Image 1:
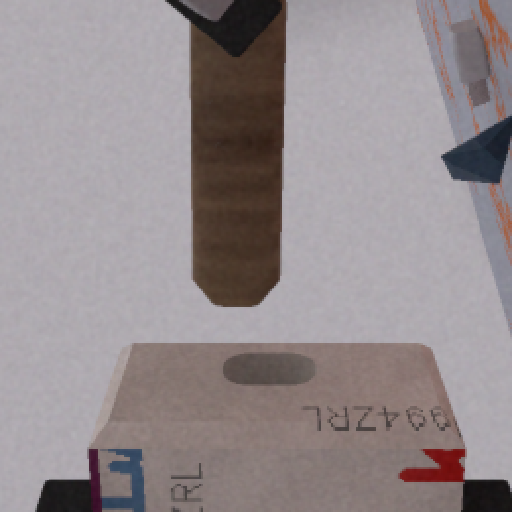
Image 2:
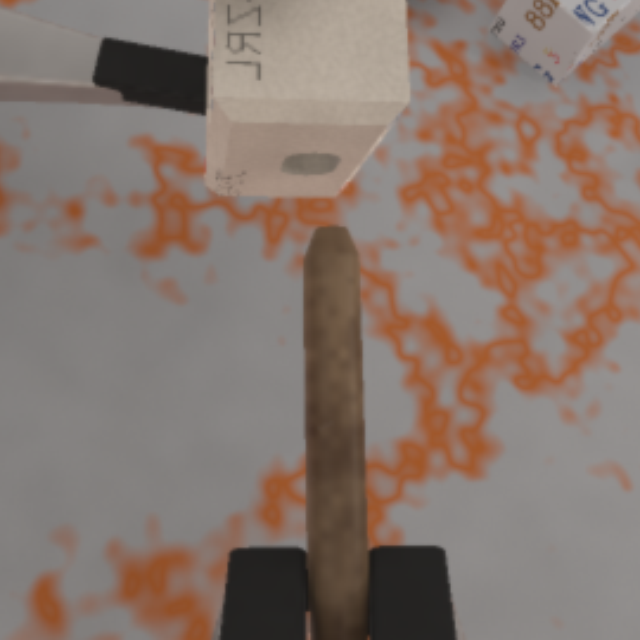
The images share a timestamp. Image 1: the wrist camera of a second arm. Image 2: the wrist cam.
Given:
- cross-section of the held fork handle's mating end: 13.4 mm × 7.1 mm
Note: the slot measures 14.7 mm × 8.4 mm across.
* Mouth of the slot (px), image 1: (269, 368)
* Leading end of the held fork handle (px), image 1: (235, 300)
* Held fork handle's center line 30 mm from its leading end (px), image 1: (237, 112)
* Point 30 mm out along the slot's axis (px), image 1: (269, 187)
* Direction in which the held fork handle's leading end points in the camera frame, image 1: [-0.02, 0.97, 0.26]
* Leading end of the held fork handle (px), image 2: (329, 230)
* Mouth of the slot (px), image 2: (310, 164)
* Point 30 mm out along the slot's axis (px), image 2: (312, 372)
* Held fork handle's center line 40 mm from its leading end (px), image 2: (336, 538)
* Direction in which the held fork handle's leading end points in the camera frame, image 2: [-0.02, -0.96, 0.29]
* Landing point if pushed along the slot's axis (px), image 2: (328, 156)
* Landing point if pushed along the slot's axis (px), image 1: (236, 361)
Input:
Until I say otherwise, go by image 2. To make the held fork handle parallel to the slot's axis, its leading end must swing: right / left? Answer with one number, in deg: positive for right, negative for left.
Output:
0
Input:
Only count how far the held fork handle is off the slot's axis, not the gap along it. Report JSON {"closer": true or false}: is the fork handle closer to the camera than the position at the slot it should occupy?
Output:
{"closer": true}
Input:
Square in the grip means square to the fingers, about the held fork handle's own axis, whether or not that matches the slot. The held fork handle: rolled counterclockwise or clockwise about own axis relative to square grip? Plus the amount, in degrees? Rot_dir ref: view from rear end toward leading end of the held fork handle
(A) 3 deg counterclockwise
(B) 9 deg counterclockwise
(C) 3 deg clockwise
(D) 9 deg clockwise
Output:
D
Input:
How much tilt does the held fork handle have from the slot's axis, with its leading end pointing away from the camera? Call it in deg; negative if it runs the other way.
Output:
-1
